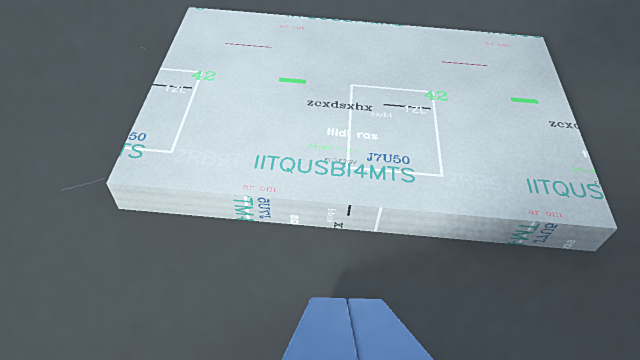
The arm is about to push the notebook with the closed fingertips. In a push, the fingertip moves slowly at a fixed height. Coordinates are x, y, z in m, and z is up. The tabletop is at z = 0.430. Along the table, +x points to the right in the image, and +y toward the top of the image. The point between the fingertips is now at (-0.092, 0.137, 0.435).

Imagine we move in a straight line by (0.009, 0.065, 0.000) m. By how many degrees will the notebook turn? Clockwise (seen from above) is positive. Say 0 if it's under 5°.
0
